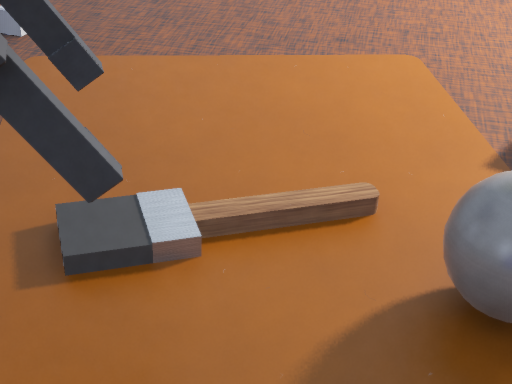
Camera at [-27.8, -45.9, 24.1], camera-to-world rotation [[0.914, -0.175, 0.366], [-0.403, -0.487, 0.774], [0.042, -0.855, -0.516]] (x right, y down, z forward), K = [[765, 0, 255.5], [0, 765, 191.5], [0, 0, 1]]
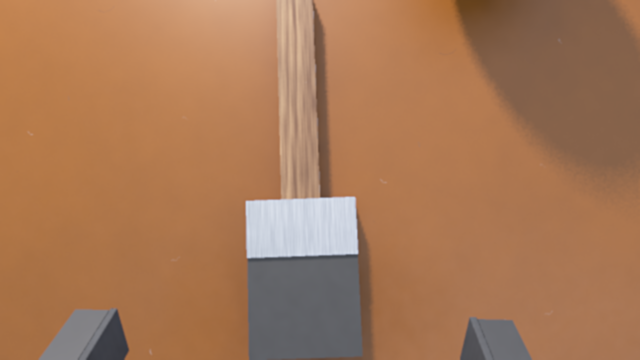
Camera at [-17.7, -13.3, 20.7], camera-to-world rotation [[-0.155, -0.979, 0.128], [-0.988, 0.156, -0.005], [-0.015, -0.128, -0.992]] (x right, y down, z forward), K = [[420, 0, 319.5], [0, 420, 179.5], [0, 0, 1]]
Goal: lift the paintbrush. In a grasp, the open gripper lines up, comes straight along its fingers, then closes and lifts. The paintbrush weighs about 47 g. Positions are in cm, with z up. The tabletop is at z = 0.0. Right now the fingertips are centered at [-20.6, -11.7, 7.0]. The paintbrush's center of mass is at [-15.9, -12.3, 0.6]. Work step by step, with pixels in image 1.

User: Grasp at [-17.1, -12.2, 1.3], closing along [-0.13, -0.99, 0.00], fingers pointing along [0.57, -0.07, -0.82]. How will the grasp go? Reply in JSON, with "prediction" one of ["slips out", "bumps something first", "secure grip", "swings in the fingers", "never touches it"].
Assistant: Open fingertips: [153, 166] and [190, 271]
Their height above the table: 1.3 cm
Way in: clear.
The fingers overlap it by 0.7 cm from their tips.
Width at the pads: 5.0 cm
Once gripped, the pads press on it head-on.
Weight: about 47 g
Center of mass: [191, 221]
The pads can hold that.
Answer: {"prediction": "secure grip"}
